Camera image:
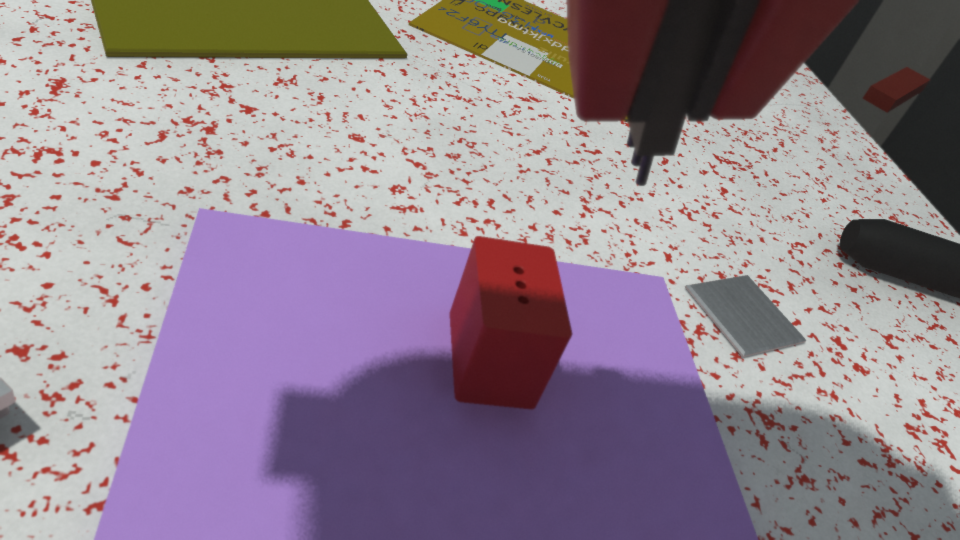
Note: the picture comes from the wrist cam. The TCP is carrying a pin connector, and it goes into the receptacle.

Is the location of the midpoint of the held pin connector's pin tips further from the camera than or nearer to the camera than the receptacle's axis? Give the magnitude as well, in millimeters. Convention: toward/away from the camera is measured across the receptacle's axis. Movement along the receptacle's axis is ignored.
Nearer, 6.7 mm
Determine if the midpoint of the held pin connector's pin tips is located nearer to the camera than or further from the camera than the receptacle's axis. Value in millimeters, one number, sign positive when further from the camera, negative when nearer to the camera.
-6.7
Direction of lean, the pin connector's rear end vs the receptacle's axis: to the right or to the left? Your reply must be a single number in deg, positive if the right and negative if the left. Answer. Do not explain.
-9
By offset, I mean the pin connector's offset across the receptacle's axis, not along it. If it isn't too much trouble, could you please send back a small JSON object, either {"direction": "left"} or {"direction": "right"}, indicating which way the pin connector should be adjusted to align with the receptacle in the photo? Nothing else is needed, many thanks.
{"direction": "left"}
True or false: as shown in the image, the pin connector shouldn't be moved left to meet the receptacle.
False
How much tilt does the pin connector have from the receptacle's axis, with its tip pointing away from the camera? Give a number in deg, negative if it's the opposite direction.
+15
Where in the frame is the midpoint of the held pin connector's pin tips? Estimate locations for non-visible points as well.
[636, 162]
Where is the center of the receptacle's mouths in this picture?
[521, 284]
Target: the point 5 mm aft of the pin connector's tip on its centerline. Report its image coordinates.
[643, 134]
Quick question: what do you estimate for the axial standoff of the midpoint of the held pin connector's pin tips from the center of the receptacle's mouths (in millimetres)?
32.7 mm
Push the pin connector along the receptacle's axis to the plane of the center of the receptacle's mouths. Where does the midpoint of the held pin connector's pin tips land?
[556, 329]
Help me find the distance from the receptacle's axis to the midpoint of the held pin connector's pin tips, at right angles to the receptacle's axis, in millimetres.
10.5 mm
